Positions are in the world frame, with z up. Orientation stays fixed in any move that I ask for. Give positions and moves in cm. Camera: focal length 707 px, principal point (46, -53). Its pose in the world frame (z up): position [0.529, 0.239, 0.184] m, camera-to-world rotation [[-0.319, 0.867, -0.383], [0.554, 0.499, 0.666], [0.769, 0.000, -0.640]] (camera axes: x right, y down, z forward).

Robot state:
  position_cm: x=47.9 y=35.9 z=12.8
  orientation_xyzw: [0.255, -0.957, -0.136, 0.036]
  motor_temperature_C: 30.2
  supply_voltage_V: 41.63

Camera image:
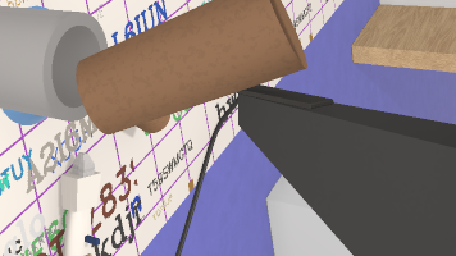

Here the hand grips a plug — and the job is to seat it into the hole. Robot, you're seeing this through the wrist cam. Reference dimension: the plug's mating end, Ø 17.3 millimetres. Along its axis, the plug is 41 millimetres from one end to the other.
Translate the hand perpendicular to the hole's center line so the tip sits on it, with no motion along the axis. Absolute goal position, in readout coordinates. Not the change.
x=47.4 y=35.8 z=12.8
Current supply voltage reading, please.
41.63 V
